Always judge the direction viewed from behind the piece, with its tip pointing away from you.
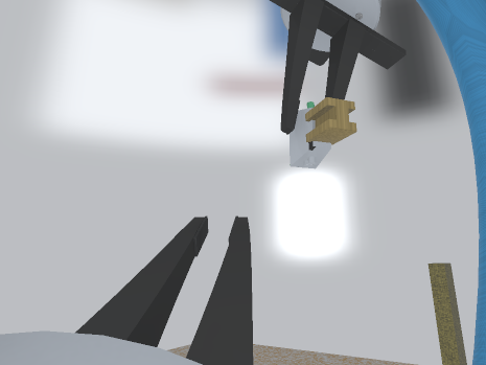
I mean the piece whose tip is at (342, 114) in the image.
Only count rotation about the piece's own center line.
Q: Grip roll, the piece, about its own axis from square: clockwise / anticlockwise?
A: clockwise
